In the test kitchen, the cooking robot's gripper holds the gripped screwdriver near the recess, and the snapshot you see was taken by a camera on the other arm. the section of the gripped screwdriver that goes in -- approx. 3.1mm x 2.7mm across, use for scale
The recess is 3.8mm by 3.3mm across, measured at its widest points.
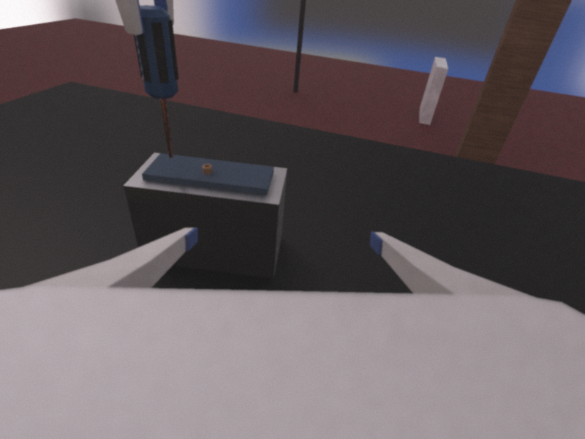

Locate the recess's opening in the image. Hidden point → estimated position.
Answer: [207, 165]
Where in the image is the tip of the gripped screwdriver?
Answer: [171, 156]
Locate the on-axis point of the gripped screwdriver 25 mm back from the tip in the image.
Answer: [166, 119]
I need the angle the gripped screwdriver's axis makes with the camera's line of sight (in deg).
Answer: 62
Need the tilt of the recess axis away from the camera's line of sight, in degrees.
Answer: 62
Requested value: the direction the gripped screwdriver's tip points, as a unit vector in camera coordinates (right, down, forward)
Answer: [-0.08, 0.78, 0.62]
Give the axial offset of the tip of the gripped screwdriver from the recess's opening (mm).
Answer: 6
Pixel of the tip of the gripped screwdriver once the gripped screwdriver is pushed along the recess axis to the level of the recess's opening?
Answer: [172, 164]
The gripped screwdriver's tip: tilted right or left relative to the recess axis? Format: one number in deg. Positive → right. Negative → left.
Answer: 0
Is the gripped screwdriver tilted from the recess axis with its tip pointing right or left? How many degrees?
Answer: 0°
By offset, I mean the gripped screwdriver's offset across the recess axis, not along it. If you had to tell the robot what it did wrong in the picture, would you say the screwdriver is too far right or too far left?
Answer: I'd say it's too far left.
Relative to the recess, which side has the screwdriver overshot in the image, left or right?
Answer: Left
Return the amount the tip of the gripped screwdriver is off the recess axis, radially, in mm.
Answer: 22
